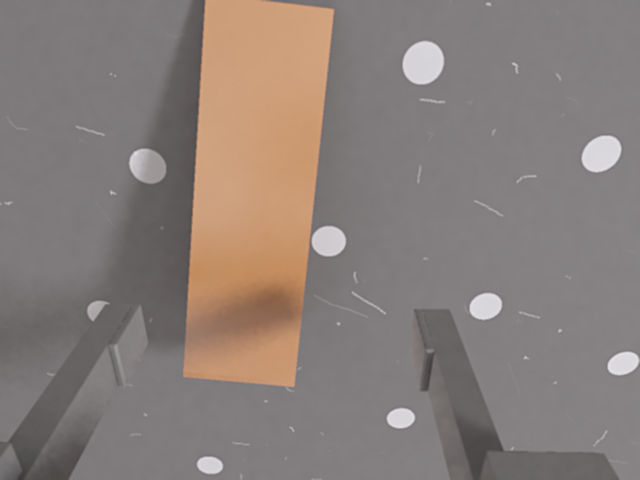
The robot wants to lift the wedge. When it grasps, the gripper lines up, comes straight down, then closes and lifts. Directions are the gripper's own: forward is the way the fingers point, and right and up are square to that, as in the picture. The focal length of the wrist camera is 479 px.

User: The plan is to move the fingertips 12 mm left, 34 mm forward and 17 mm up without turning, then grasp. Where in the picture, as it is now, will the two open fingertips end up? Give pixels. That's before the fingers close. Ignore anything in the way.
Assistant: (134, 196) and (355, 199)

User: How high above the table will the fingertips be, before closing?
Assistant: 15 mm

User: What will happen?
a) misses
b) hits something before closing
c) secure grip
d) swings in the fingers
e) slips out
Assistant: c

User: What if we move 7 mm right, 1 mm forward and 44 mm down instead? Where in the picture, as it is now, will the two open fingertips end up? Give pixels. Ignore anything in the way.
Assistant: (198, 453) and (421, 457)

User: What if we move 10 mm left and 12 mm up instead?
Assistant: (89, 276) and (370, 281)
